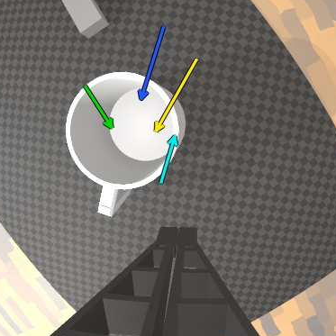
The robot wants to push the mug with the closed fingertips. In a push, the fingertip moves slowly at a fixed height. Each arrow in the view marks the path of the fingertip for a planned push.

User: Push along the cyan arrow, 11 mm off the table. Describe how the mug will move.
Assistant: It slides, and turns counterclockwise by about 20° (seen from above).

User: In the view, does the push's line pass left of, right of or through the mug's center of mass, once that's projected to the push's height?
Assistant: Right of it
